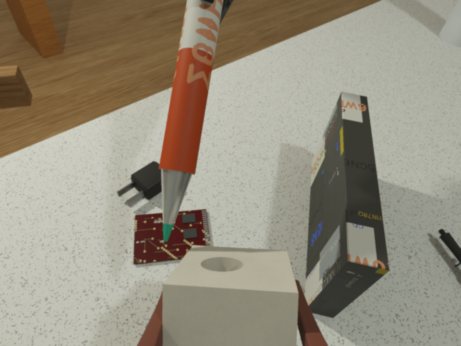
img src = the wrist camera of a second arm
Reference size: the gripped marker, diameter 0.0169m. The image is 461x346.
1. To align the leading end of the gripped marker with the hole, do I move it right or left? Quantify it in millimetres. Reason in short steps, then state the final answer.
Leading end at (165, 241), hole at (221, 263)
Gap along the axis ≈ 4.4 mm
Pushed straight in, it lands at (165, 250)
Its miss has a component of 56.7 px left
Scale that way ≈ 2.34 px/mm
Offset = 56.7 / 2.34 = 24.2 mm
So: Right, 24.2 mm

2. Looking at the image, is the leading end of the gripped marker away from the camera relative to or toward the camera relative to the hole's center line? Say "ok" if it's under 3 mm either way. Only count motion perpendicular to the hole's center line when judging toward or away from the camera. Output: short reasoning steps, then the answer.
Leading end at (165, 241), hole at (221, 263)
Gap along the axis ≈ 4.4 mm
Pushed straight in, it lands at (165, 250)
Its miss has a component of 14.0 px away from the camera
Scale that way ≈ 0.75 px/mm
Offset = 14.0 / 0.75 = 18.7 mm
So: Away

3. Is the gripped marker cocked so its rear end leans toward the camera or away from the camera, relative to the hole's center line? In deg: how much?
Away, 6 degrees

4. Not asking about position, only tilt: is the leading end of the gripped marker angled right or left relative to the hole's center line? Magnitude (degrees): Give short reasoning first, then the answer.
Leading end at (165, 241)
50 mm back along its center line: (183, 133)
If it were straight, that would be at (167, 130)
The difference has a component of 15.6 px right
At about 2.23 px/mm, that's 15.6 / 2.23 = 7.0 mm
Its rear end leans asin(7.0 / 50) = 8° that way, so its leading end points left
So: Left, 8 degrees
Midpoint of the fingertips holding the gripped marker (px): (207, 12)
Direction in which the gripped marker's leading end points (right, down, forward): [-0.15, 0.99, -0.07]
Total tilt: 10 degrees
